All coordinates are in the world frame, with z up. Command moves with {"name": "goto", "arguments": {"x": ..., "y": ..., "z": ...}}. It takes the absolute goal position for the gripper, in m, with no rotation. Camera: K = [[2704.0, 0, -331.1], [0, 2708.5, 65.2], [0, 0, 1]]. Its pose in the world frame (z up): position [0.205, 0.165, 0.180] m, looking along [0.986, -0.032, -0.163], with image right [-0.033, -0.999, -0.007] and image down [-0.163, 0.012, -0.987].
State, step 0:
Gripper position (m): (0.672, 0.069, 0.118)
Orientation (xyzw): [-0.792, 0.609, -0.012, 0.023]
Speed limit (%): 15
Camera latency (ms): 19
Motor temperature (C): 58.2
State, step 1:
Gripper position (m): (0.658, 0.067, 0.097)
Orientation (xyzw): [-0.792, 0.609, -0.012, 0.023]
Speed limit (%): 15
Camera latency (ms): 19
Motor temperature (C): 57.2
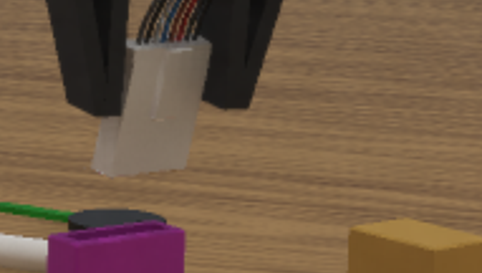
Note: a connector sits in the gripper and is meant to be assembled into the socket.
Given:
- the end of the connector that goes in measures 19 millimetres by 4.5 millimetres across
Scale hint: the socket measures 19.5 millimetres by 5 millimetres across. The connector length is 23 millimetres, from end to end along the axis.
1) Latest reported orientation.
[-0.792, 0.609, -0.012, 0.023]

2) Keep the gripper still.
{"name": "goto", "arguments": {"x": 0.658, "y": 0.067, "z": 0.097}}
